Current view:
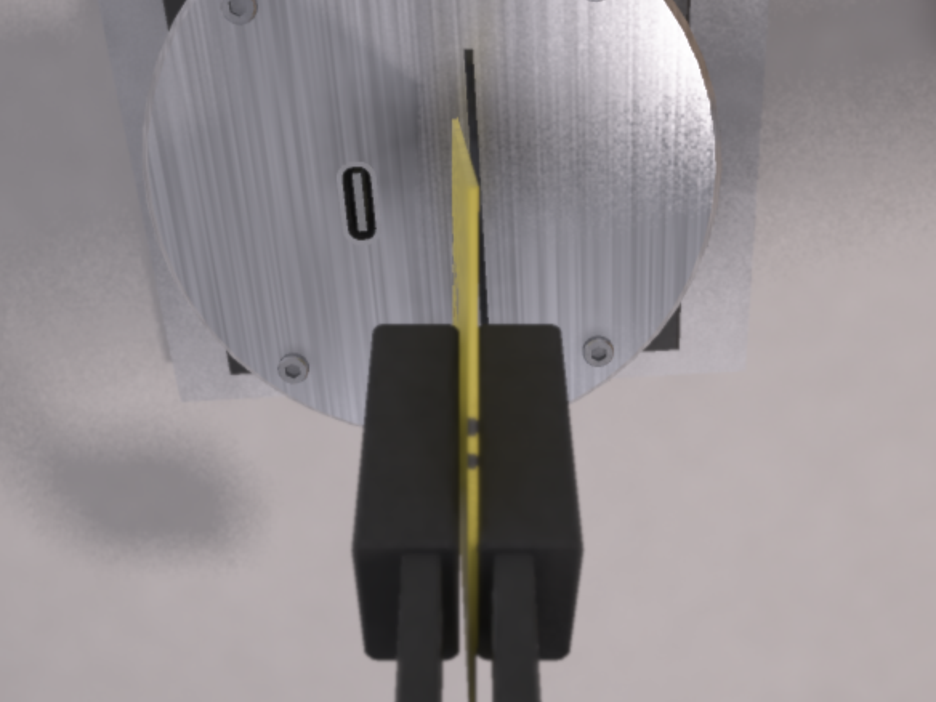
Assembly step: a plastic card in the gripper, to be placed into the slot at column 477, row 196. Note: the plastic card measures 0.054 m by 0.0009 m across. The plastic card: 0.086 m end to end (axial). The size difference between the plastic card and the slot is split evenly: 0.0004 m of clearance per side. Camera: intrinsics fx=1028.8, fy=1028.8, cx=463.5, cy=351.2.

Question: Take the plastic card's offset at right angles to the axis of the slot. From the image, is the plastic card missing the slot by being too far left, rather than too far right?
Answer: Yes

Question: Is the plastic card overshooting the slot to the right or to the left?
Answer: left

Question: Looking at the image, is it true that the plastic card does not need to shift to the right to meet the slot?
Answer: No

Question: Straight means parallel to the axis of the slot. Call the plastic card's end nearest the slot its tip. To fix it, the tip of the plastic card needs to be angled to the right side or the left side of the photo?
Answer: It needs to be angled to the right side.

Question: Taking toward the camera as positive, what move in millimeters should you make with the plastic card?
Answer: 7.6 mm

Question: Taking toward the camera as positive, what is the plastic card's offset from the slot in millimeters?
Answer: -7.6 mm

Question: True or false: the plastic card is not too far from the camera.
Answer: False

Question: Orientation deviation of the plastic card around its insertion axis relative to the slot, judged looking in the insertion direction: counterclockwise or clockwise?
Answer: clockwise

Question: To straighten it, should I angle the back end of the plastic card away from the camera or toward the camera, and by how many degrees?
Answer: Away from the camera, 9 degrees
